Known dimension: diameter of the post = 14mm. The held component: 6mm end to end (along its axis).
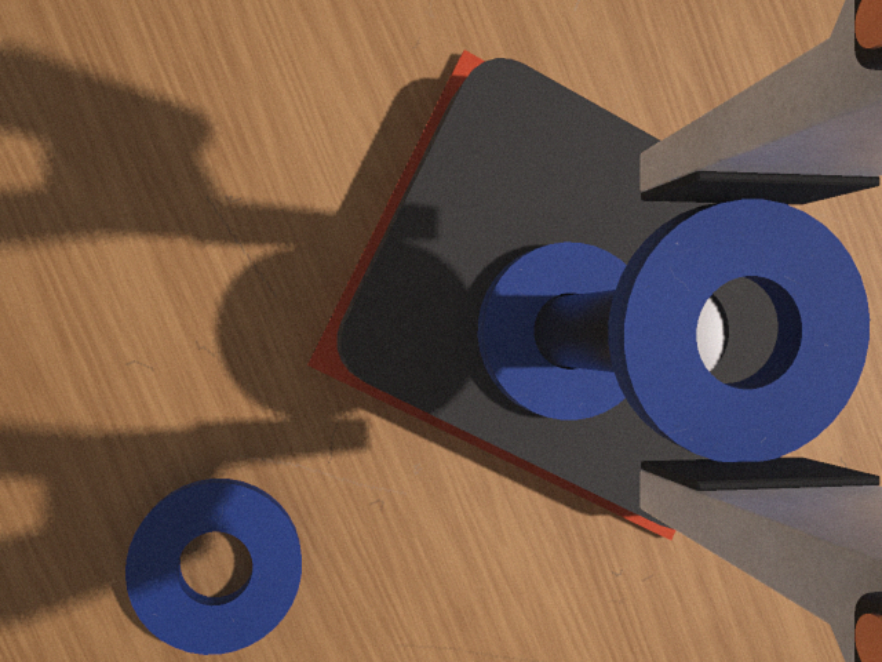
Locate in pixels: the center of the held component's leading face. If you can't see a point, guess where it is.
[727, 329]
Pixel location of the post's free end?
[683, 331]
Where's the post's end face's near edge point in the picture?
[636, 331]
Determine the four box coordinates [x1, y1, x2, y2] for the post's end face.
[636, 281, 728, 380]
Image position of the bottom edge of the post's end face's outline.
[683, 380]
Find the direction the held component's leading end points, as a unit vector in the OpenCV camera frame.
[-0.17, -0.08, 0.98]
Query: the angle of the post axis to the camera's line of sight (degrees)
25°
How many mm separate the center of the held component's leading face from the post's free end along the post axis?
3.6 mm
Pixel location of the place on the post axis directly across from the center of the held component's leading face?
[694, 331]
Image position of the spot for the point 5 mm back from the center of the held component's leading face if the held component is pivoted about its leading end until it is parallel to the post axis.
[746, 329]
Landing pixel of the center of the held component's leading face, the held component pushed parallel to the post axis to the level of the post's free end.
[715, 329]
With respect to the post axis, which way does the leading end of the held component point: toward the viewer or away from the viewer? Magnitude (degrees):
0°
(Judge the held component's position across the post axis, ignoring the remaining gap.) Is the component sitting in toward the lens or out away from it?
out
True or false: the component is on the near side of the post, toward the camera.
False
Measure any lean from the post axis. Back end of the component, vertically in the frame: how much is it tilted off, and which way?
5°, down
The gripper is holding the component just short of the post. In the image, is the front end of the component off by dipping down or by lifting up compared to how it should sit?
up
